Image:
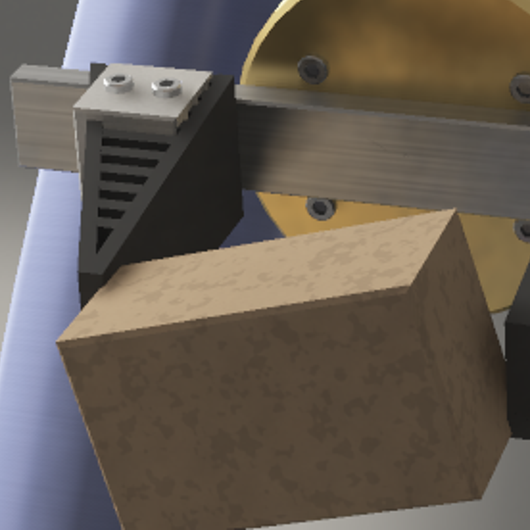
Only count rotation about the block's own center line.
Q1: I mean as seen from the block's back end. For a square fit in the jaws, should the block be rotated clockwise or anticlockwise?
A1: anticlockwise
